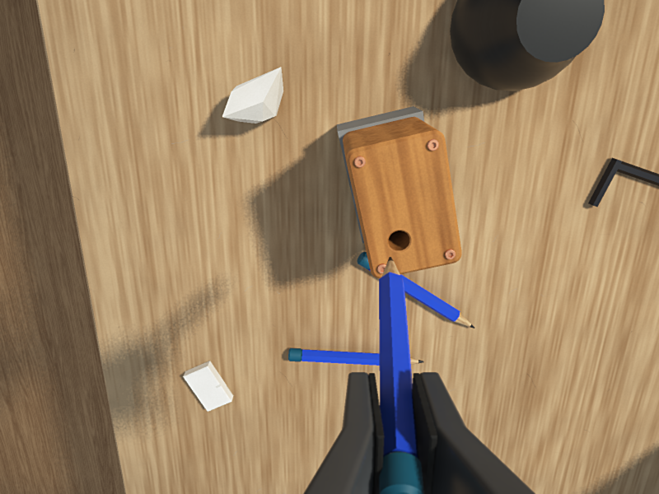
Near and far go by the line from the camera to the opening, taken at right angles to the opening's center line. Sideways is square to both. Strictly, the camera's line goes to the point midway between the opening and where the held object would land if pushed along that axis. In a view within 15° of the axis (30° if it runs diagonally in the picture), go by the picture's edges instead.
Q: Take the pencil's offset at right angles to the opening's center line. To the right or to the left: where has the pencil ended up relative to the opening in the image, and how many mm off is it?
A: To the left, 5.4 mm
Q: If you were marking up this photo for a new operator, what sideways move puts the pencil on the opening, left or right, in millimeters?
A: Right, 5.4 mm
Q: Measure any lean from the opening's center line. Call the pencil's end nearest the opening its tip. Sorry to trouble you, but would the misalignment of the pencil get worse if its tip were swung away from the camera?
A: No
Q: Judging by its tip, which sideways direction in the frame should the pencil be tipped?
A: Left
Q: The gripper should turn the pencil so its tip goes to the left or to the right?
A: So the tip goes to the left.
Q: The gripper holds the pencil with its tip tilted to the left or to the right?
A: The tip is tilted to the right.
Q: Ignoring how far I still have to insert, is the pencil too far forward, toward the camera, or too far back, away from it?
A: It's too far forward.
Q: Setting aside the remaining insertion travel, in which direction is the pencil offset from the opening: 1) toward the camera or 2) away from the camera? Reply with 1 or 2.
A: 1
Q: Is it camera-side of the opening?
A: Yes.
